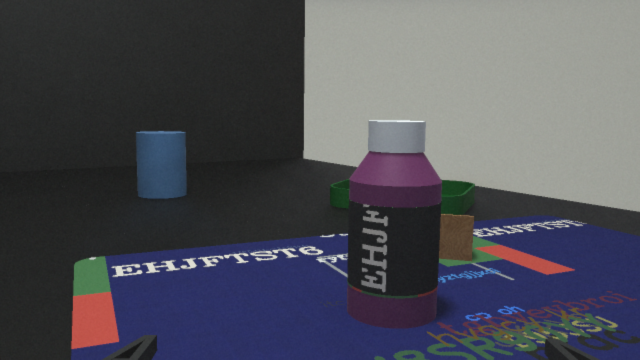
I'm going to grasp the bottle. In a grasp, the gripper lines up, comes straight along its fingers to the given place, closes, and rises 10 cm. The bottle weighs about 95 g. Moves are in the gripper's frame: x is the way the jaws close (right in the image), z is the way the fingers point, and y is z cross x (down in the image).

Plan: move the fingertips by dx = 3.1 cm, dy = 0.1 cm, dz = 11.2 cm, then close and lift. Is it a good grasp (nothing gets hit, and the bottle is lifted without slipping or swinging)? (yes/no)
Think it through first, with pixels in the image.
Open fingertips: (294, 241) and (509, 243)
Their height above the table: 4.1 cm
Way in: clear.
The fingers overlap it by 0.3 cm from their tips.
They only catch its edge, so the first finger pushes it aside.
Answer: no

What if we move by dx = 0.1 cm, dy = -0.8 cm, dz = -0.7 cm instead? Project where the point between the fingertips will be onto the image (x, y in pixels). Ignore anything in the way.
(356, 327)

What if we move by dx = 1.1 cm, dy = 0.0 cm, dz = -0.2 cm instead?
(394, 348)
